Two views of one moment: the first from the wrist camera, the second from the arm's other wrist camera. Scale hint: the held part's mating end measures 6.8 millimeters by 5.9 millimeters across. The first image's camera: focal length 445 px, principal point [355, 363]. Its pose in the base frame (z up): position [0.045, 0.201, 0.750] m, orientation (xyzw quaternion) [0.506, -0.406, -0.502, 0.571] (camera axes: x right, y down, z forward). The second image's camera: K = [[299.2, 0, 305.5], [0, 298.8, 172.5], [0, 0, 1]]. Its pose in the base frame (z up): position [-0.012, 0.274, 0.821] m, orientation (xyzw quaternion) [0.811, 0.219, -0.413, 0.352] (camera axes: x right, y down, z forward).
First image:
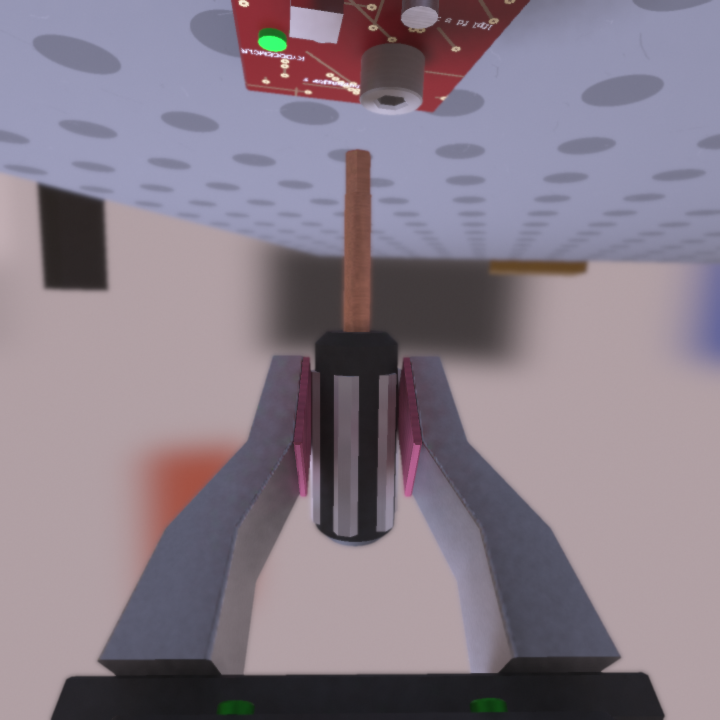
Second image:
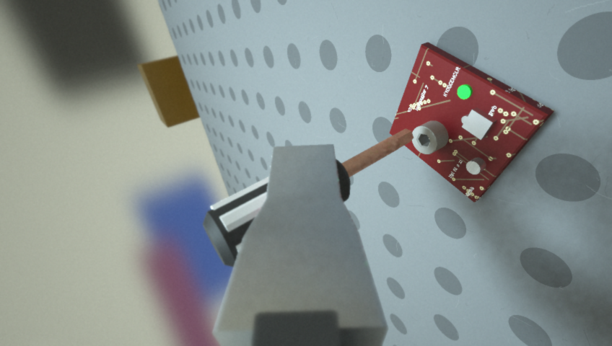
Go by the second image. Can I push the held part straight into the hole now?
No. Swing the held part's back end 2.4 degrees toward the top of the picture, pivoting on its tip. Roll it 15.1 degrees anticlockwise, as seen from its back end. Shift the held part 6 mm toward the bottom of the picture and 5 mm further from the camera. Then slide it straight in.
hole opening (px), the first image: [390, 103]
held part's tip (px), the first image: [358, 153]
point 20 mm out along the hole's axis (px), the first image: [386, 190]
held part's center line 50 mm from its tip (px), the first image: [356, 355]
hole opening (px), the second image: [423, 140]
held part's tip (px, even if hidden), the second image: [408, 134]
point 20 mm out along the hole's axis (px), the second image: [395, 155]
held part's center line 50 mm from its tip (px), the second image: [325, 181]
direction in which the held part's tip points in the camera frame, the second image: [0.81, -0.43, 0.40]
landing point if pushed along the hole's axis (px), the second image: [424, 127]
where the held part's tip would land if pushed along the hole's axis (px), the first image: [360, 104]

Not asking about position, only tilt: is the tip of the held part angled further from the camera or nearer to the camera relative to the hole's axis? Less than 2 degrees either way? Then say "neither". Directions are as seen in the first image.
neither
